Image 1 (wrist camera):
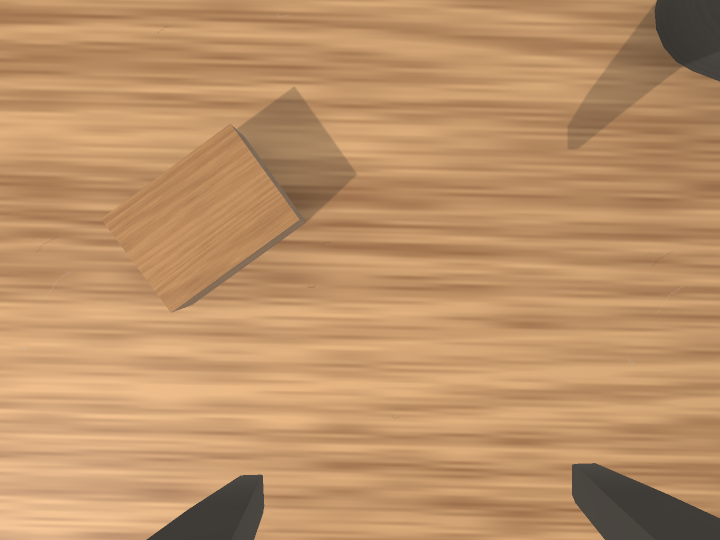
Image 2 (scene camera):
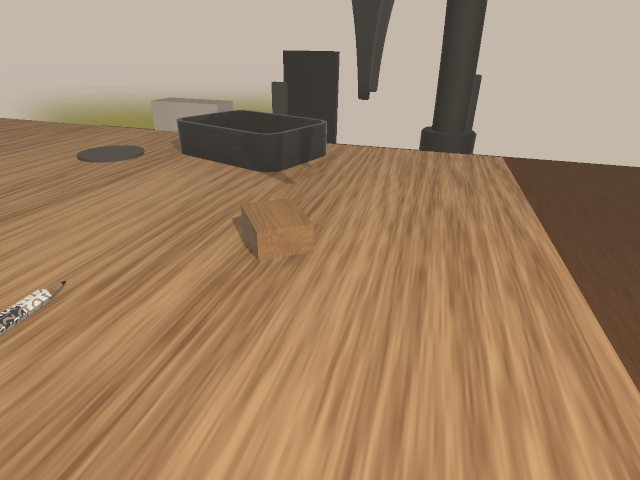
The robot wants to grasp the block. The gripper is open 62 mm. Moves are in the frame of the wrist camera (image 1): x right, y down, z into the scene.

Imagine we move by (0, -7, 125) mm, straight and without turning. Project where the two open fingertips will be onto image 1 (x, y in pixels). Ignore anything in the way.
(317, 351) and (452, 346)

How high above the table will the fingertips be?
-19 mm

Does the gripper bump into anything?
Yes
